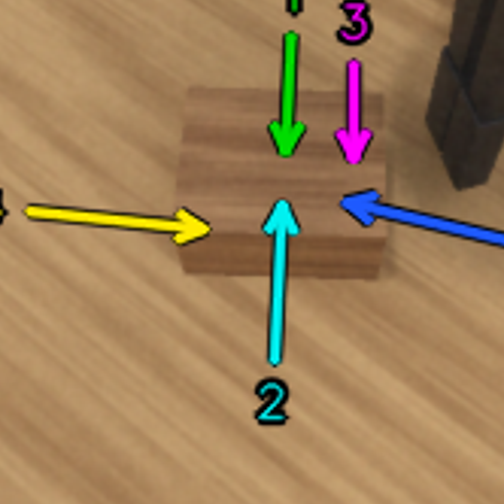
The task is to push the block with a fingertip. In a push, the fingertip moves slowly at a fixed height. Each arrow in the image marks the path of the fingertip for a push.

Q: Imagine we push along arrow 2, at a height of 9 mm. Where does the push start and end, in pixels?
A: From (274, 360) to (282, 205)

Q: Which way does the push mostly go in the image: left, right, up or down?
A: up

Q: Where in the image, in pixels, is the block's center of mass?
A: (283, 184)

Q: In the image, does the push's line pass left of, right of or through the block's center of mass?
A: Through it

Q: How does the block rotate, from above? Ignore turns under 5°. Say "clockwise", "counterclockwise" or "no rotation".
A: no rotation
